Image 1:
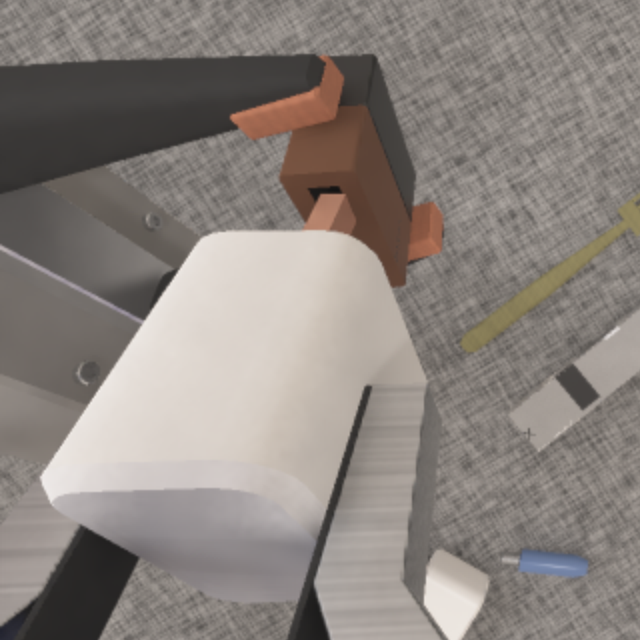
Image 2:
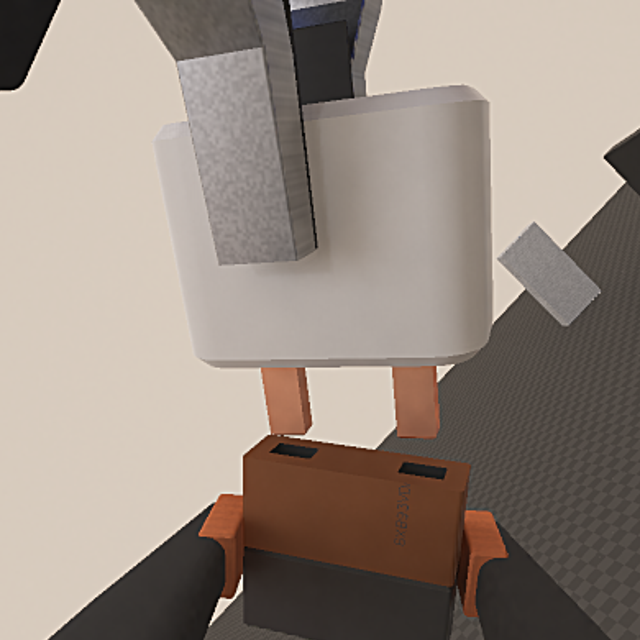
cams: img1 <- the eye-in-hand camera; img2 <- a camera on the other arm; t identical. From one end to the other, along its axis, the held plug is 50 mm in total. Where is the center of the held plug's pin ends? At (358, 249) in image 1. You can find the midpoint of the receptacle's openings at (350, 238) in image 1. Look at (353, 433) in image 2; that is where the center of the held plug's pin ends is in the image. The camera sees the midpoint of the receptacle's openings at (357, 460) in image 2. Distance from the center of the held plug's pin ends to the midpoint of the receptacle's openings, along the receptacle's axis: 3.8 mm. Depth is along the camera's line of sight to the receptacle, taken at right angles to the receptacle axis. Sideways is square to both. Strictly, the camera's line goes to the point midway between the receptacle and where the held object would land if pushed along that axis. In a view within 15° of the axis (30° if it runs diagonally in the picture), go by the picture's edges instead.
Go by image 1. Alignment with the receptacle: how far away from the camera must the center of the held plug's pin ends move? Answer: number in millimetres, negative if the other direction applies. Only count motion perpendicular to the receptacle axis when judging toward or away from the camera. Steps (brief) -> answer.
Image 1: tip at (358, 249), receptacle at (350, 238)
Image 2: tip at (353, 433), receptacle at (357, 460)
Let g be the gap along the axis, d the offset away from image 1's camera, and s the offset to the right in image 1
s ≈ 1.6 mm
In image 1 it looks 1.8 mm out along the axis: 0.81 g + 0.59 d = 1.8
In image 2 it looks 4.5 mm out along the axis: 0.93 g - 0.22 d + 0.31 s = 4.5
Solving: g = 3.8 mm, d = -2.2 mm
So: 2.2
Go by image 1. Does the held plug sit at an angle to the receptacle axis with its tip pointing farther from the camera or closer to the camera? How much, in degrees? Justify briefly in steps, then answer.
If it were straight, the held plug would be seen about 55° from end-on
It's seen about 51° from end-on
Its back end leans 55 - 51 = 4° closer to the camera, so its tip points farther from the camera
So: 4 degrees farther
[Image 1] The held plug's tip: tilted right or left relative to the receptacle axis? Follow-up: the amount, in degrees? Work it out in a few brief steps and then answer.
Tip at (358, 249)
50 mm back along its center line: (238, 556)
If it were straight, that would be at (307, 563)
The difference has a component of 70.7 px left
At about 9.24 px/mm, that's 70.7 / 9.24 = 7.7 mm
Its back end leans asin(7.7 / 50) = 9° that way, so its tip points right
So: 9 degrees right
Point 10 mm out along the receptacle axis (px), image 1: (342, 283)
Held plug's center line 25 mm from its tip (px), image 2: (338, 285)
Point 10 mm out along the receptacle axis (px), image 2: (360, 402)
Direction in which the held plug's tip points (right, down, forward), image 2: [0.11, 0.92, 0.37]
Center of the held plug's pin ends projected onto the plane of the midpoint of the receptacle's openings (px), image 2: (352, 454)
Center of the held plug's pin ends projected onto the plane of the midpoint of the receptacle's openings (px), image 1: (360, 233)
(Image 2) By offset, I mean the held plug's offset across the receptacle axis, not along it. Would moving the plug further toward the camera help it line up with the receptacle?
Yes
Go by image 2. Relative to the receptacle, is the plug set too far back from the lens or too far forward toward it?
Too far back from the lens, 2.5 mm.
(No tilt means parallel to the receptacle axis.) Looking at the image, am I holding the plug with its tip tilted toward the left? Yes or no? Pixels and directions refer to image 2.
No
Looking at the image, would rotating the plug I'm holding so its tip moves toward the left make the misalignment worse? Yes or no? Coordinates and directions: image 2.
No
